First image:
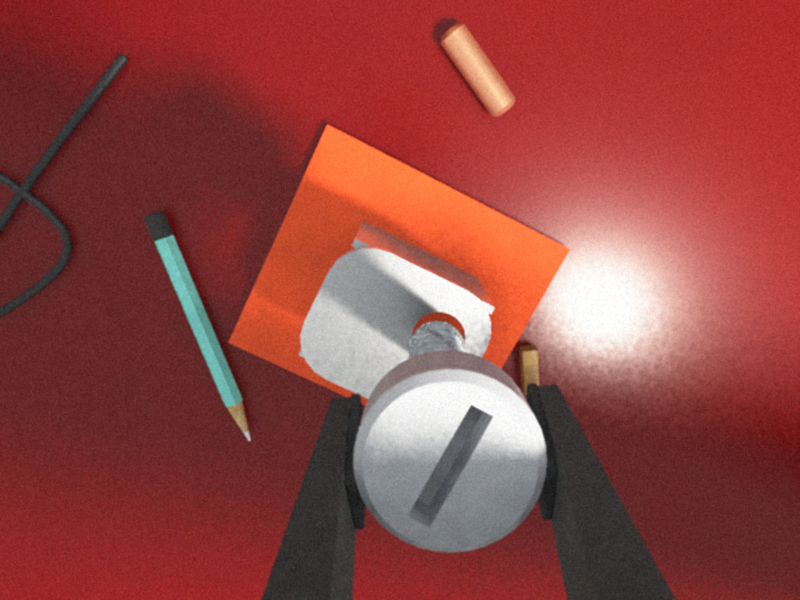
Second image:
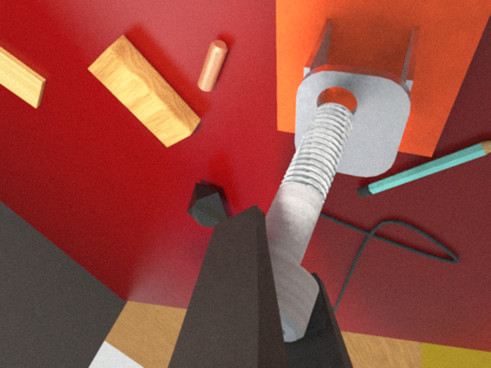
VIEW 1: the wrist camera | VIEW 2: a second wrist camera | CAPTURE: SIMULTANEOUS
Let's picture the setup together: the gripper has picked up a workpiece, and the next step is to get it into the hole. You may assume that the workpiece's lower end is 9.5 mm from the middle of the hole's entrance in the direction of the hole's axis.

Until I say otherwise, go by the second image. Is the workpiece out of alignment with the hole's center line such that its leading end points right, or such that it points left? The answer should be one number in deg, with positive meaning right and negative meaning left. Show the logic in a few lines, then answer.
Leading end at (334, 117)
50 mm back along its center line: (301, 196)
If it were straight, that would be at (310, 192)
The difference has a component of 7.7 px left
At about 2.45 px/mm, that's 7.7 / 2.45 = 3.1 mm
Its back end leans asin(3.1 / 50) = 4° that way, so its leading end points right
So: 4

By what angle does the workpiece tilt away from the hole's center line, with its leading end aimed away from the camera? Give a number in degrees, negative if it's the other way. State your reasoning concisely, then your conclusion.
If it were straight, the workpiece would be seen about 39° from end-on
It's seen about 44° from end-on
Its back end leans 44 - 39 = 5° farther from the camera, so its leading end points closer to the camera
So: -5
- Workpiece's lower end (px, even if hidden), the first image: (436, 346)
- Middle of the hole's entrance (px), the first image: (438, 337)
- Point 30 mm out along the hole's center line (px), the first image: (444, 365)
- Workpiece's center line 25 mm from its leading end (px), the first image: (438, 363)
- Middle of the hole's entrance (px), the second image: (336, 104)
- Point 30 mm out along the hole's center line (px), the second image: (323, 143)
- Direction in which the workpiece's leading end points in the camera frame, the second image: [0.40, -0.75, 0.52]
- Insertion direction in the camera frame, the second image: [0.34, -0.72, 0.61]
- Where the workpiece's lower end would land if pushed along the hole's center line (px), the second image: (338, 106)
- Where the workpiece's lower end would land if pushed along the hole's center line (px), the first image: (435, 338)

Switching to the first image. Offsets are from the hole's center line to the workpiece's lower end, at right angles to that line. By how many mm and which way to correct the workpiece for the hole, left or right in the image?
1.3 mm right
